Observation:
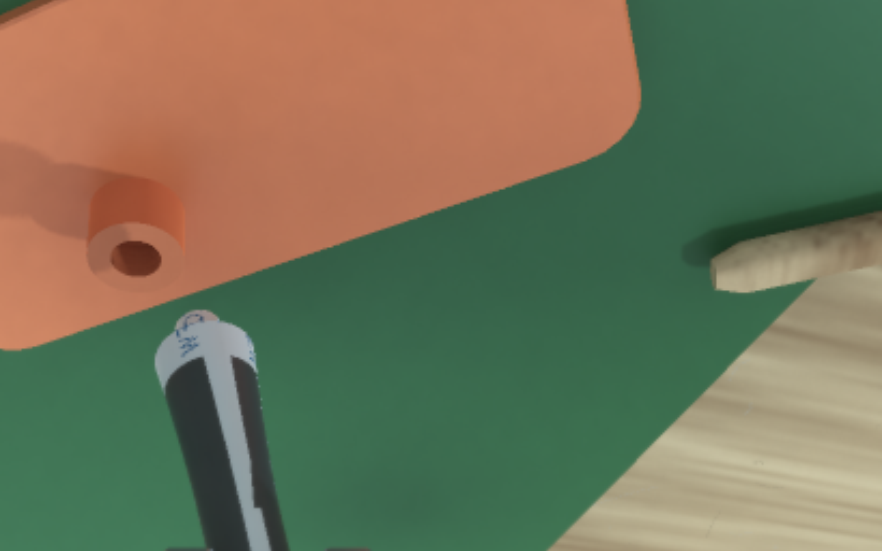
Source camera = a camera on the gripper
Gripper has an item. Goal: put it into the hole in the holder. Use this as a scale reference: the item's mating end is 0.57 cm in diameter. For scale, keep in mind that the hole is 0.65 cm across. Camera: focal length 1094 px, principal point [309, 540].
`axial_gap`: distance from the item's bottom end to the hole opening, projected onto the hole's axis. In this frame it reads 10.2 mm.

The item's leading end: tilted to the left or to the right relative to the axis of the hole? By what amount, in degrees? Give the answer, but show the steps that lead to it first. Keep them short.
Leading end at [197, 325]
30 mm back along its center line: [240, 516]
If it were straight, that would be at [198, 531]
The difference has a component of 40.9 px to the right
At about 8.97 px/mm, that's 40.9 / 8.97 = 4.6 mm
Its back end leans asin(4.6 / 30) = 9° that way, so its leading end points to the left
Answer: left, 9°
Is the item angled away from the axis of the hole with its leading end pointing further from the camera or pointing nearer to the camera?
further
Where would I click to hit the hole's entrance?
[135, 259]
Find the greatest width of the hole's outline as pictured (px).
51 px
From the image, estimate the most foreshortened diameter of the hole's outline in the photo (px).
36 px
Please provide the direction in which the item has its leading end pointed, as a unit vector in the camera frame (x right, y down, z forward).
[-0.21, -0.81, 0.54]
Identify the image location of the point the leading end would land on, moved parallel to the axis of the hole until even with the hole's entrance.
[197, 266]
